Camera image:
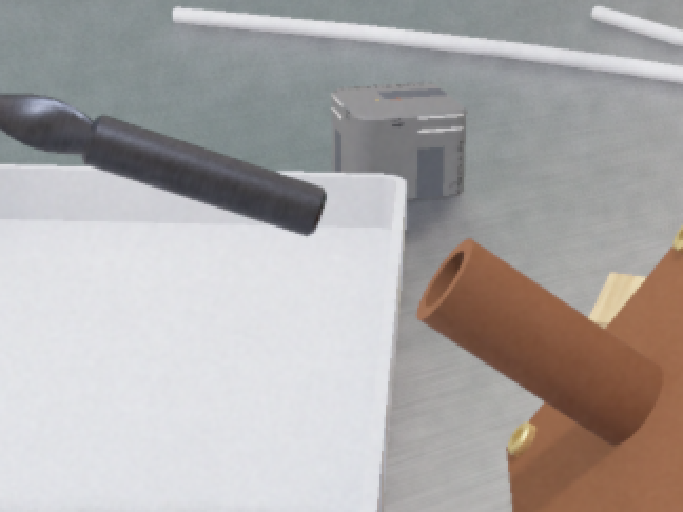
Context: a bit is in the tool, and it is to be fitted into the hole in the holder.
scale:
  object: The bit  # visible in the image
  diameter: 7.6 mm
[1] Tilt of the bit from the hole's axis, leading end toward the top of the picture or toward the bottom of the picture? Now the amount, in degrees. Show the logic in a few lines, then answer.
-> Leading end at (320, 213)
30 mm back along its center line: (117, 147)
If it were straight, that would be at (143, 96)
The difference has a component of 56.5 px toward the bottom of the picture
At about 7.19 px/mm, that's 56.5 / 7.19 = 7.9 mm
Its rear end leans asin(7.9 / 30) = 15° that way, so its leading end points toward the top of the picture
=> up, 15°
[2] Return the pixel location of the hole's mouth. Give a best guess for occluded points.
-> (444, 278)
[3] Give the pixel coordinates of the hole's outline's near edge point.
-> (451, 283)
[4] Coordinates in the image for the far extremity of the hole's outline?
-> (438, 274)
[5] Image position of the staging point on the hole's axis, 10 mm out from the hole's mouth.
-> (390, 242)
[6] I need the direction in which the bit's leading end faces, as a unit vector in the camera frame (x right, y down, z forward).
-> [0.92, 0.33, 0.23]
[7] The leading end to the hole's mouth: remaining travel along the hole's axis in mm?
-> 21.1 mm
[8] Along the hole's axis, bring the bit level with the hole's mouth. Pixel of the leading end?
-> (437, 291)
